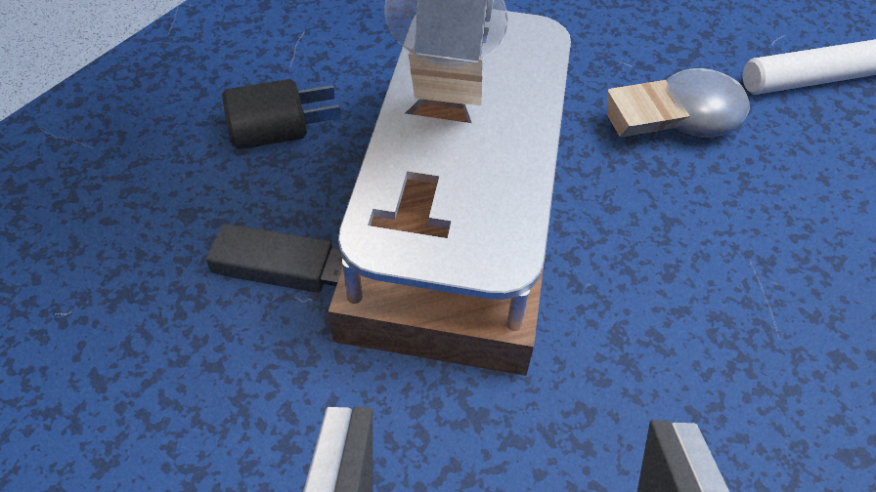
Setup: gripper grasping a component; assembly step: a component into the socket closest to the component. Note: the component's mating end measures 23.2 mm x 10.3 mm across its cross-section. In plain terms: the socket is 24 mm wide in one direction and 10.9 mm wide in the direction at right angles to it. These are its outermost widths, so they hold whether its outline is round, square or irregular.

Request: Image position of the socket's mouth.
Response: (440, 108)
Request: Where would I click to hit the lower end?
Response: (450, 89)
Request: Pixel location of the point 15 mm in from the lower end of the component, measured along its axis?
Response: (448, 65)
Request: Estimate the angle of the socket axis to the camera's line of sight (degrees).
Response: 48°
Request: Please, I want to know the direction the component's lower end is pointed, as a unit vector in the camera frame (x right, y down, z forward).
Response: [0.05, 0.34, 0.94]
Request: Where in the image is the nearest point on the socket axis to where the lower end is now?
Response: (441, 91)
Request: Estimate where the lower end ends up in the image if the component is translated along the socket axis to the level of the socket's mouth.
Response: (449, 106)
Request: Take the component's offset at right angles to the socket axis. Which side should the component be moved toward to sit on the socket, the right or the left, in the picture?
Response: left
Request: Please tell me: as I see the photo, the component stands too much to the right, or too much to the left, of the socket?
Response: Too much to the right
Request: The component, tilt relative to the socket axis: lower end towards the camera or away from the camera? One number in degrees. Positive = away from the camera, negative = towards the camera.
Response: 18
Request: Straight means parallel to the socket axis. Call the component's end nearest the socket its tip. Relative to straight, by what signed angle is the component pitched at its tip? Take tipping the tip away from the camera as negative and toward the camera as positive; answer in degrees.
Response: -18°
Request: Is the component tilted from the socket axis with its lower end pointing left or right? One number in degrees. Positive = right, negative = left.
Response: 3
